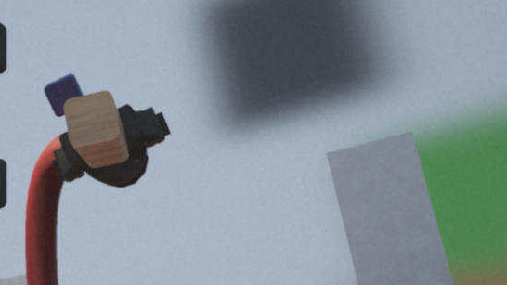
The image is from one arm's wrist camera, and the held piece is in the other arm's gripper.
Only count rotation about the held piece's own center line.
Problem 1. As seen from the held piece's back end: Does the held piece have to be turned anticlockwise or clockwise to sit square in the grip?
clockwise
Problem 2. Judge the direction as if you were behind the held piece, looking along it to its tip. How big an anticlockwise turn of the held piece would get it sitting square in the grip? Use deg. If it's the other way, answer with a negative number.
-12
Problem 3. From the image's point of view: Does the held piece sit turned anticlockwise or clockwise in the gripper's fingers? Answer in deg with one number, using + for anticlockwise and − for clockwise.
-12
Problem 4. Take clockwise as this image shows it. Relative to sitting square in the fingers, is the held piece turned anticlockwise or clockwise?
clockwise
